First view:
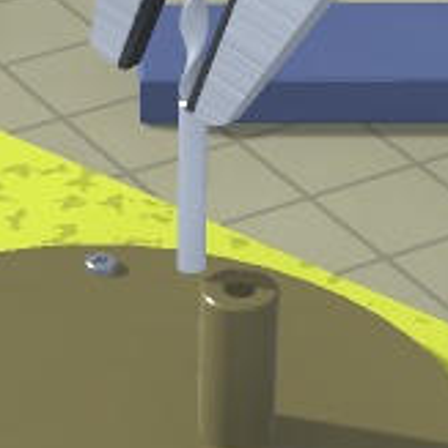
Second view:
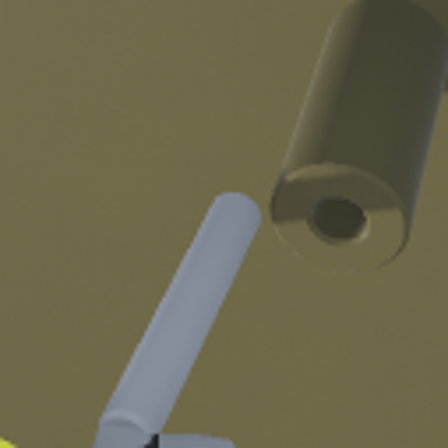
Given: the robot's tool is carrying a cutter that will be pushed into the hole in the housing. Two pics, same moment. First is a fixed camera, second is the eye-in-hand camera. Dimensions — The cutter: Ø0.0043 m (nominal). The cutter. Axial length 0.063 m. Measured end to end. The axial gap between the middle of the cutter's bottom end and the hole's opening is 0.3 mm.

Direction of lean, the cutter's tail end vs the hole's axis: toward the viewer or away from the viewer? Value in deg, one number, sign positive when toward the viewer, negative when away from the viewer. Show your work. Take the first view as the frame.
Leading end at (191, 269)
30 mm back along its center line: (193, 88)
If it were straight, that would be at (195, 96)
The difference has a component of 9.0 px away from the viewer
At about 3.32 px/mm, that's 9.0 / 3.32 = 2.7 mm
Its tail end leans asin(2.7 / 30) = 5° that way, so its leading end points toward the viewer
Answer: -5
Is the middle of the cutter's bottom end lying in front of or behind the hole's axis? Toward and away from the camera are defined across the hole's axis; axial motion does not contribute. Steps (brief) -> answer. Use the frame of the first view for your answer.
The first view: leading end at (191, 269), hole at (240, 287)
The second view: leading end at (237, 210), hole at (338, 222)
Let g be the gap along the axis, d the offset away from the first view's camera, and s the offset to the right in the first view
s ≈ -7.3 mm
In the first view it looks 2.5 mm out along the axis: 0.84 g + 0.54 d = 2.5
In the second view it looks 1.4 mm out along the axis: 0.67 g - 0.56 d - 0.49 s = 1.4
Solving: g = 0.3 mm, d = 4.2 mm
Answer: behind
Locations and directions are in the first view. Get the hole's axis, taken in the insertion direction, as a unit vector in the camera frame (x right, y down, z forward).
[0.02, 0.86, 0.51]
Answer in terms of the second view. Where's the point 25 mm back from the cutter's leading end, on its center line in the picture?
(139, 407)
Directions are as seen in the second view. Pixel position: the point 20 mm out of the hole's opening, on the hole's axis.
(289, 395)
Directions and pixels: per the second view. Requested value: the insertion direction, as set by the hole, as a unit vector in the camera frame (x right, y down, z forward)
[0.26, -0.56, 0.79]
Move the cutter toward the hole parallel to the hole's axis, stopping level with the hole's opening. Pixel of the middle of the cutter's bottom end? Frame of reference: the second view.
(238, 208)
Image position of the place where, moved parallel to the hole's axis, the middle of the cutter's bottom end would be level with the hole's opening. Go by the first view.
(191, 271)
